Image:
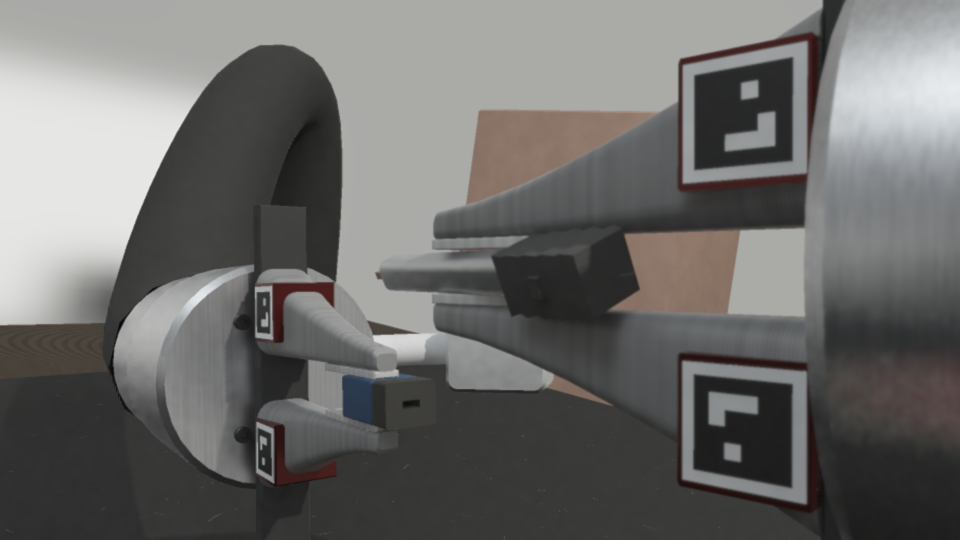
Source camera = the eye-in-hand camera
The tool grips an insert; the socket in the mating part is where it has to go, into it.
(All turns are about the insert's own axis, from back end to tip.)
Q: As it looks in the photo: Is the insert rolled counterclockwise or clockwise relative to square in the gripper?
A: Counterclockwise
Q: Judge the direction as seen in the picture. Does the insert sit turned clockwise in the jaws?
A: No
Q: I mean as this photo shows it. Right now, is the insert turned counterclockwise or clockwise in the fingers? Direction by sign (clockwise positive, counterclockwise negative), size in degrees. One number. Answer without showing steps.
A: -23
